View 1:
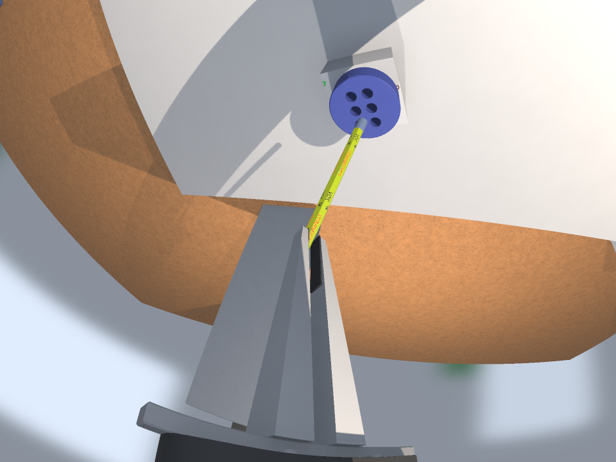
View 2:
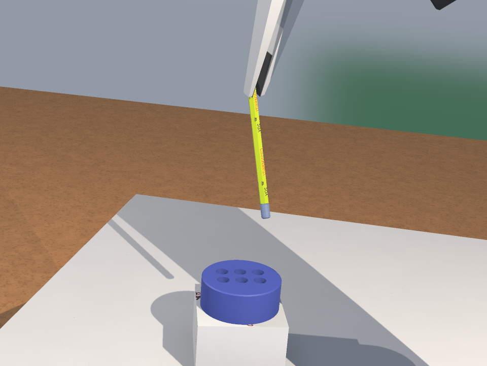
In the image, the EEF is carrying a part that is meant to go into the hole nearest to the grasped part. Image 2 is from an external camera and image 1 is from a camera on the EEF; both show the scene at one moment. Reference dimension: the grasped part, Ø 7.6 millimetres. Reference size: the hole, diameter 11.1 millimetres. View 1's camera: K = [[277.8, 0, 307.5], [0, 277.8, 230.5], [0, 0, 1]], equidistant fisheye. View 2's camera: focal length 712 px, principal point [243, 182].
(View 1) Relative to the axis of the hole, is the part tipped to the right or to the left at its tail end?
Left

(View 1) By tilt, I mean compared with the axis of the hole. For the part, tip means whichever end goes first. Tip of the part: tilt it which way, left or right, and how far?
12° to the left

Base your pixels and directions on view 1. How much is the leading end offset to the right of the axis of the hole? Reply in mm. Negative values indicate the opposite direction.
-1

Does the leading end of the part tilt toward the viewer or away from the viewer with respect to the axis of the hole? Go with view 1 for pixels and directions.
Toward
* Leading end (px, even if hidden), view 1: [363, 120]
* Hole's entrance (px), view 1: [367, 93]
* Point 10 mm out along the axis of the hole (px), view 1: [366, 97]
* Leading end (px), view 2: [266, 218]
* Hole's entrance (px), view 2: [260, 280]
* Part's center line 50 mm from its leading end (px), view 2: [259, 159]
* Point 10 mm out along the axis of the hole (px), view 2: [260, 269]
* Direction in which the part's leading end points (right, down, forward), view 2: [0.11, 0.99, 0.06]
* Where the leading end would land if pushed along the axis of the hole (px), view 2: [260, 280]
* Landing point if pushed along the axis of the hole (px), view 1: [366, 93]
